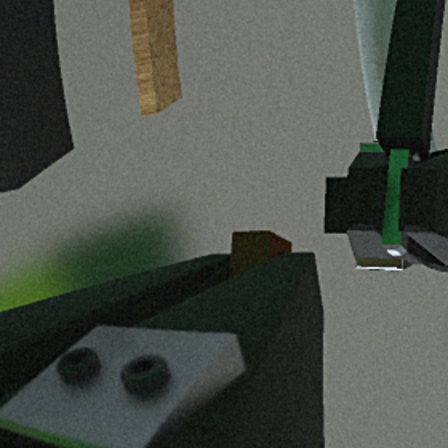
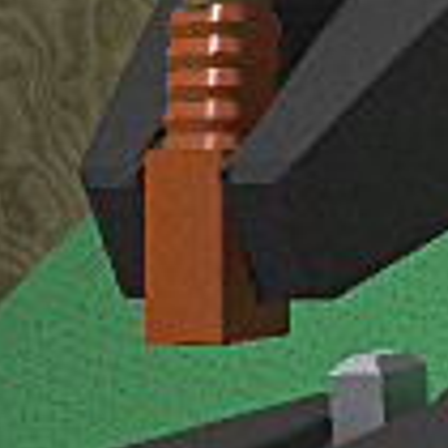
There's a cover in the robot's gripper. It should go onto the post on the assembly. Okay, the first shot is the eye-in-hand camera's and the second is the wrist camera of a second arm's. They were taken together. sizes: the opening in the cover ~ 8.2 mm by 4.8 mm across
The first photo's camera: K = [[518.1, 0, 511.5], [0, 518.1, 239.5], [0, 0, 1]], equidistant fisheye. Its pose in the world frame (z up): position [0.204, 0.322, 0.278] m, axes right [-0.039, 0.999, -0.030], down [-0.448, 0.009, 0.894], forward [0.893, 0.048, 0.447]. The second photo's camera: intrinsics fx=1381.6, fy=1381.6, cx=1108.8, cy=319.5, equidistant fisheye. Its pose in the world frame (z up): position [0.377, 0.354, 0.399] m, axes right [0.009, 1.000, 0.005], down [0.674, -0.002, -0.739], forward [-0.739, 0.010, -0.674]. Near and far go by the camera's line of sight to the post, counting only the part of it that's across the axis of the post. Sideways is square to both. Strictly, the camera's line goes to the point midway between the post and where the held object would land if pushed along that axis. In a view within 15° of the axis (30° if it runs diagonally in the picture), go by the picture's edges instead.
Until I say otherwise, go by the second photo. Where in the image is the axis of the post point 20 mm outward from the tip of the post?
(368, 85)

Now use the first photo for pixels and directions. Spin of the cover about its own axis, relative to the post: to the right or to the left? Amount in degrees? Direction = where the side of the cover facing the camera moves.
0.0°

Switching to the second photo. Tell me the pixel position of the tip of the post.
(377, 353)

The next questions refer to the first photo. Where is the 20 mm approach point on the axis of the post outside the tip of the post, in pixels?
(388, 339)

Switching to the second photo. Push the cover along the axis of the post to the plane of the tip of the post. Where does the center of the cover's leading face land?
(220, 346)

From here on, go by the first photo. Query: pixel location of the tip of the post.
(394, 252)

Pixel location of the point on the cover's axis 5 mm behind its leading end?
(261, 260)

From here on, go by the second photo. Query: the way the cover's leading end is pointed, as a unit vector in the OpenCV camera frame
[-0.02, 1.00, 0.07]

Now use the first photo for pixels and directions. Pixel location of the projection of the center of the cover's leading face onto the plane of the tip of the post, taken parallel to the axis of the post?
(263, 233)

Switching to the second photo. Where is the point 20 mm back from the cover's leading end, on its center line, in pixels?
(220, 119)

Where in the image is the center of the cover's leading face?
(219, 339)

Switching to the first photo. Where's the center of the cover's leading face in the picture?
(263, 236)

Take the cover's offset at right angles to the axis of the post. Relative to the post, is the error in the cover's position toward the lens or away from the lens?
Toward the lens

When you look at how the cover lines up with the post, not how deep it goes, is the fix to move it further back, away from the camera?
Yes
